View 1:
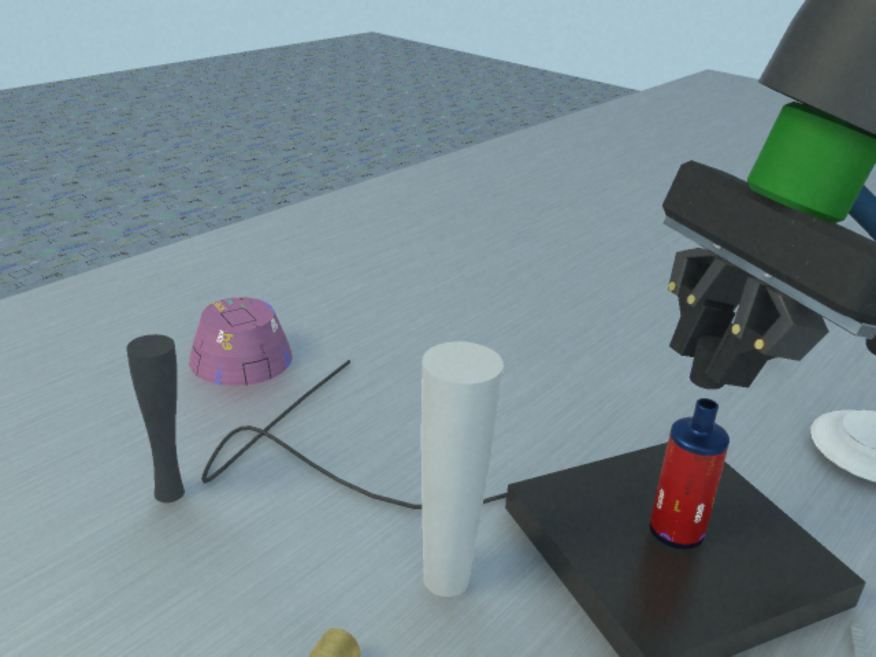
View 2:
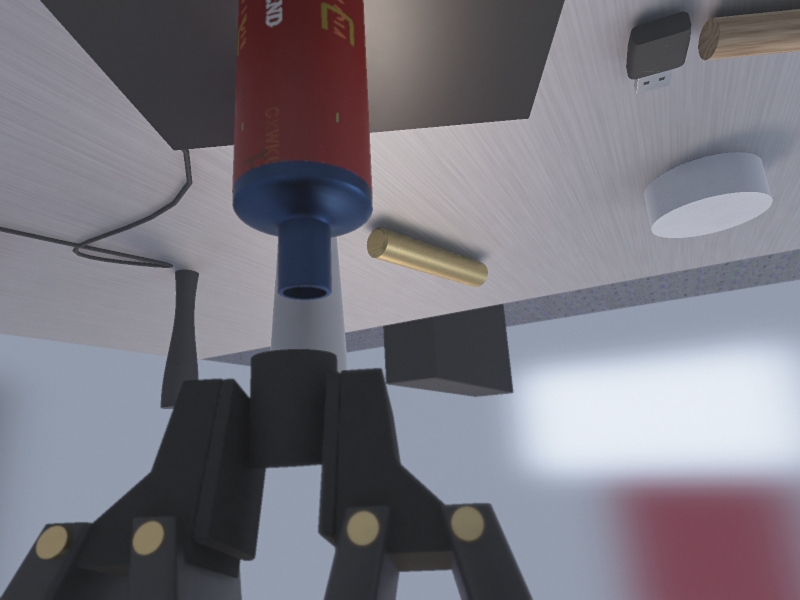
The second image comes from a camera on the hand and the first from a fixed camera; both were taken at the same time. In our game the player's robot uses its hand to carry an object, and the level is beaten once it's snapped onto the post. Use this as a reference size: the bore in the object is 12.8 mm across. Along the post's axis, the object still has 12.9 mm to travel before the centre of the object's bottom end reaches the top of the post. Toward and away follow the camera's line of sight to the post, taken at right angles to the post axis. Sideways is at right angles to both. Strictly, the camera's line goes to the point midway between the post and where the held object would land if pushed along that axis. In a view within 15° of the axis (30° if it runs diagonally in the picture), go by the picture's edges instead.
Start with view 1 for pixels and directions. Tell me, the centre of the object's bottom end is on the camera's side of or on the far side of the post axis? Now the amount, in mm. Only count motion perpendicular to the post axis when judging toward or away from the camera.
1 mm to the far side
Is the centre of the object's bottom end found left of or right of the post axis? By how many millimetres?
3 mm left
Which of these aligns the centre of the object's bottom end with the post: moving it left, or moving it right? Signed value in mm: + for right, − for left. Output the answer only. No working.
3
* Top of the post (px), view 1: [707, 403]
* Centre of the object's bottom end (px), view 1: [706, 380]
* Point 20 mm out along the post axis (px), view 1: [715, 370]
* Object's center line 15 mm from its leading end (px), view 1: [712, 355]
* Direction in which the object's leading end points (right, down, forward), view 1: [-0.05, 0.87, 0.49]
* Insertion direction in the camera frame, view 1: [-0.05, 0.87, 0.49]
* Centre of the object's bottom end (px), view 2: [294, 356]
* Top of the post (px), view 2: [305, 293]
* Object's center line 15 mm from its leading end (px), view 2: [294, 432]
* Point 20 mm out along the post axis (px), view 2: [305, 390]
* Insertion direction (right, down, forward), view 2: [-0.05, -0.97, 0.26]
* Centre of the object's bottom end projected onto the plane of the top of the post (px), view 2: [294, 296]
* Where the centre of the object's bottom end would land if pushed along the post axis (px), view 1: [701, 401]
